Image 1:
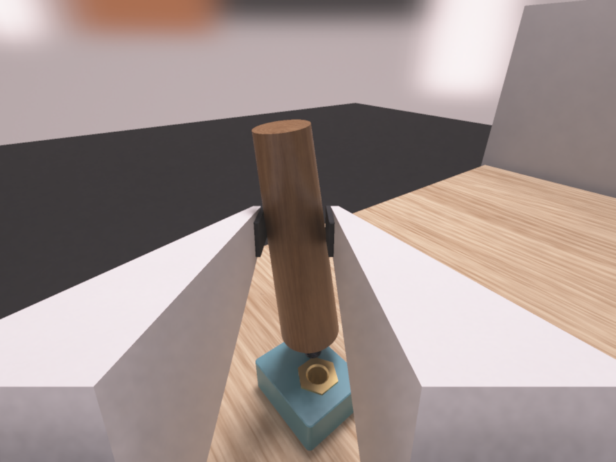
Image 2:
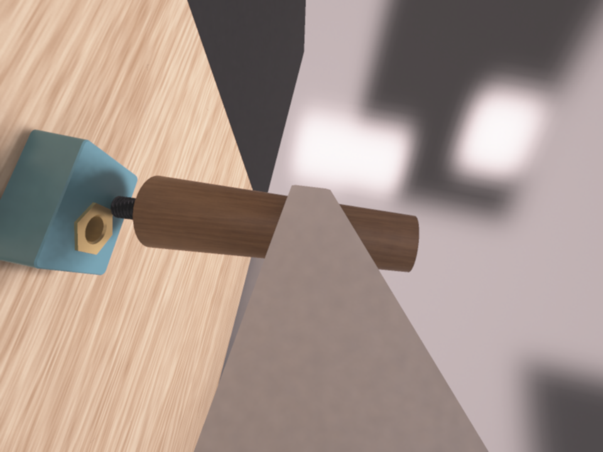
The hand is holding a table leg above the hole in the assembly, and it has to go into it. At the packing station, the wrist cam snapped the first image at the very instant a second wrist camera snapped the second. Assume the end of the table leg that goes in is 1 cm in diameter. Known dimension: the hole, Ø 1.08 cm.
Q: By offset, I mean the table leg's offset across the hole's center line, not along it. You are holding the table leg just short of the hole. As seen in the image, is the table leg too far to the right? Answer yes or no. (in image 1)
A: No
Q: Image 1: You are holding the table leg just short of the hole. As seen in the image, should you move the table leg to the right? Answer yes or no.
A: Yes
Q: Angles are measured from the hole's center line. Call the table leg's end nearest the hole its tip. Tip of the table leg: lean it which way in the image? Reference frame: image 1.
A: Left
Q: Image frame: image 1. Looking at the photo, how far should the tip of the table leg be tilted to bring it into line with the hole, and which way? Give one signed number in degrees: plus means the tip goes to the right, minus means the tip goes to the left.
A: -6°
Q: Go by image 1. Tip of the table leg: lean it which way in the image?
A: Left
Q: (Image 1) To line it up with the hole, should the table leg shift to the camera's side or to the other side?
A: the camera's side
